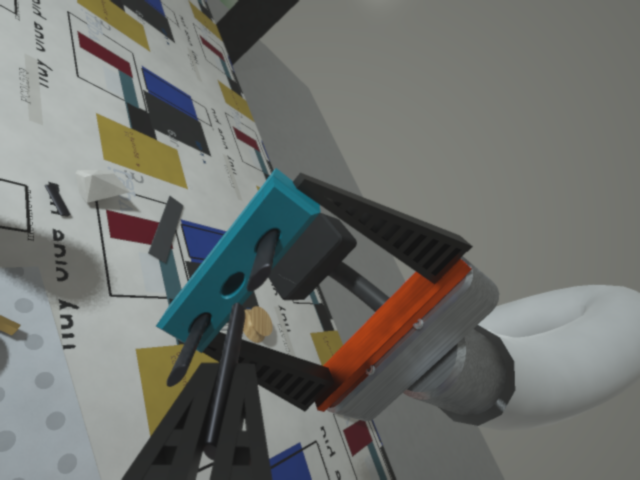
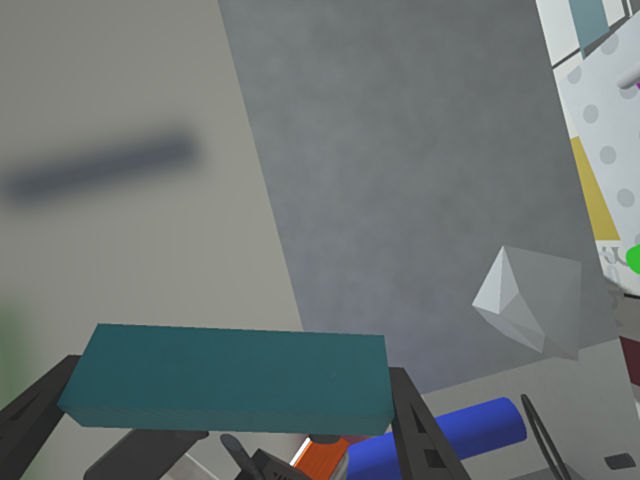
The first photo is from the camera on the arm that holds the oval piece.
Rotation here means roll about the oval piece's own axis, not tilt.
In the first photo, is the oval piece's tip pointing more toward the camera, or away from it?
away

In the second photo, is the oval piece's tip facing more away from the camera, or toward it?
toward

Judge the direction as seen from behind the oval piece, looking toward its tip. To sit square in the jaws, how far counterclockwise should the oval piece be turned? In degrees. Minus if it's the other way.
0
